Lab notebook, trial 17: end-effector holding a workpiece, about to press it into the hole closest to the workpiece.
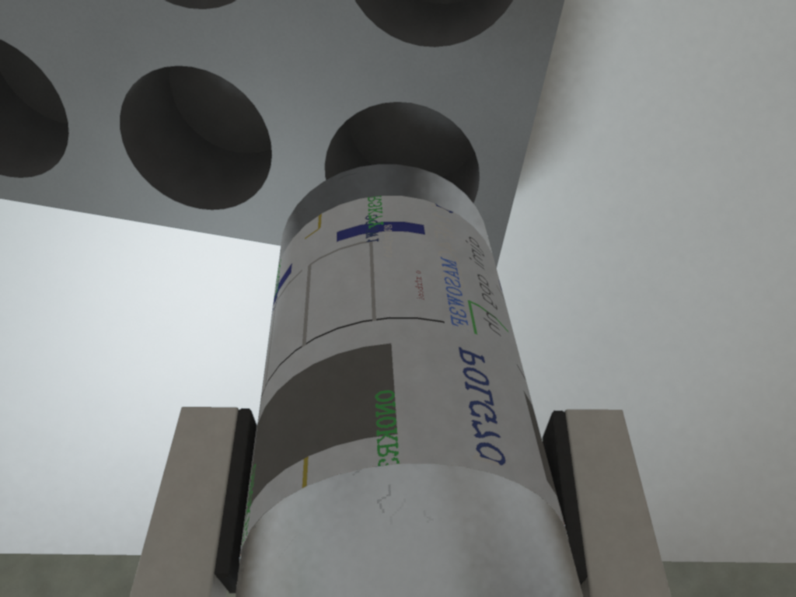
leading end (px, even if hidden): (384, 251)
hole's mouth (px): (401, 176)
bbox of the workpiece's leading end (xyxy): [291, 168, 477, 322]
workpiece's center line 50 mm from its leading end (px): (396, 434)
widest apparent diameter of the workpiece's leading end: 186 px
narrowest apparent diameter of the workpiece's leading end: 152 px
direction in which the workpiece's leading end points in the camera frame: [-0.05, -0.63, 0.78]
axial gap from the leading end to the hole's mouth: 70.4 mm
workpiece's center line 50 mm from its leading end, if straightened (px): (343, 426)
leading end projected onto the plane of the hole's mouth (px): (416, 117)
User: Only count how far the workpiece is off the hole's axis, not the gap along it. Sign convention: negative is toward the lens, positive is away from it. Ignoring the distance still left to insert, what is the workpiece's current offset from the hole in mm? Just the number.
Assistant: -19.8
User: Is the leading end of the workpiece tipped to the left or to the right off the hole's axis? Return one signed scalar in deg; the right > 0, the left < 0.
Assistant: -10
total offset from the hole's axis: 19.8 mm
